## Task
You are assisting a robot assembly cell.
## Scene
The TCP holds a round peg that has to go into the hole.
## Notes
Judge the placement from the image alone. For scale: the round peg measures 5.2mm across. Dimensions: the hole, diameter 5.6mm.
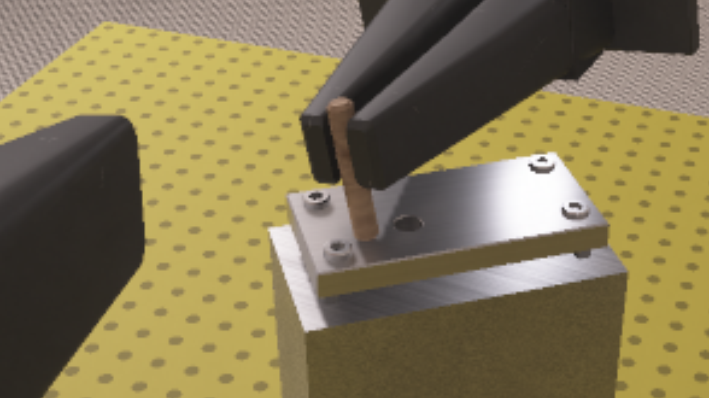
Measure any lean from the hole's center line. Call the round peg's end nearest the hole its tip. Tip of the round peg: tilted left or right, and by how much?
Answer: Right by 9°
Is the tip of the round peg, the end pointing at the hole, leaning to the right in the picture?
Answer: Yes
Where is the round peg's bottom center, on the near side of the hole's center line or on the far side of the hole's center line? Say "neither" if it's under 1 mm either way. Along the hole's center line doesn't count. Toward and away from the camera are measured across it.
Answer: near side
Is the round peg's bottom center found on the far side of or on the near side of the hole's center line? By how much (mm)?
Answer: near side, 5.3 mm
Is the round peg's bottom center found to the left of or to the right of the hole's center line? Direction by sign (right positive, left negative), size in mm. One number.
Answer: -8.3
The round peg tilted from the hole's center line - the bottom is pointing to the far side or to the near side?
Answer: near side
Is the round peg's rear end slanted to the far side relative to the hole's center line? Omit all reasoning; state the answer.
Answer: yes
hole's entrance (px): (408, 223)
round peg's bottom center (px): (367, 237)
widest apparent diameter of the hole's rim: 27 px
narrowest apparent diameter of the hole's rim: 15 px
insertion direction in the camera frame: [-0.02, 0.84, 0.54]
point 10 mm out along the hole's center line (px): (407, 182)
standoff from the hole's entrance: 0.4 mm
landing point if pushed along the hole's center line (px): (367, 238)
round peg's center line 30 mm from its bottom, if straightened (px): (363, 105)
